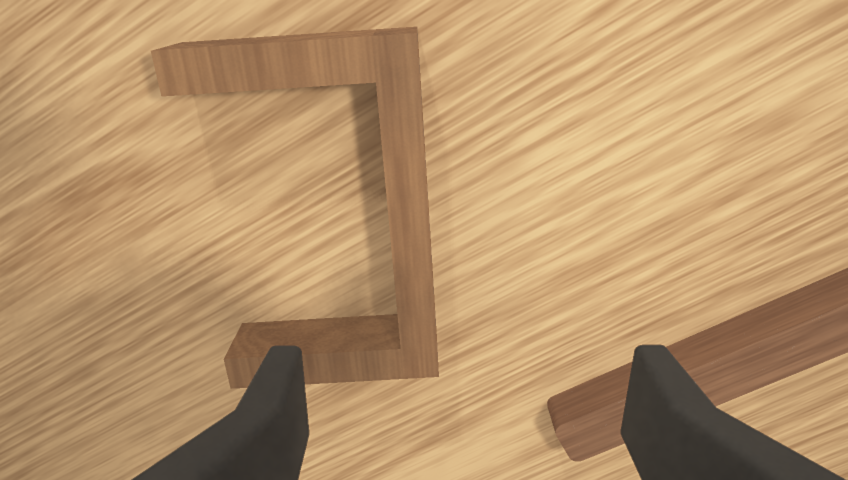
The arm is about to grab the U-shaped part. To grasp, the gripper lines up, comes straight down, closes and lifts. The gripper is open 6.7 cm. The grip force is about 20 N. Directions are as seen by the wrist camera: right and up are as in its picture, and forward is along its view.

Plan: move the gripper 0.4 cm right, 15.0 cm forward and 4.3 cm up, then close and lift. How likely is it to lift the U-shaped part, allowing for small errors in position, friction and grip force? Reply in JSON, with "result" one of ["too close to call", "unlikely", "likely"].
{"result": "likely"}

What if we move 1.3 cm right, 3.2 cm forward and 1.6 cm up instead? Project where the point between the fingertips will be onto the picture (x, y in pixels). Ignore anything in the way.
(508, 299)

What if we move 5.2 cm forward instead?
(454, 348)
